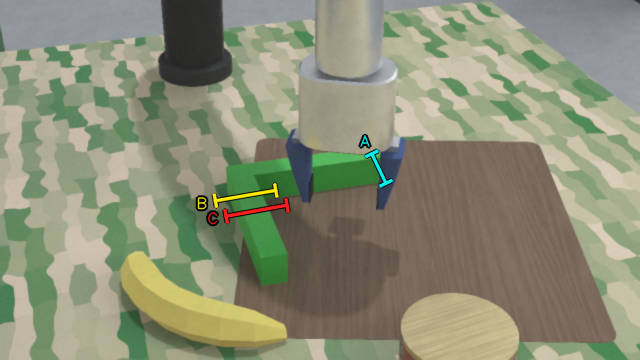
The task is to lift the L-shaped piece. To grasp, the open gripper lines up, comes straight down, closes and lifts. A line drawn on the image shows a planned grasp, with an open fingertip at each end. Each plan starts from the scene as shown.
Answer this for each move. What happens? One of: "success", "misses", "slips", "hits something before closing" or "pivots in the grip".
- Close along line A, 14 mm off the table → success
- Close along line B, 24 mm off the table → success
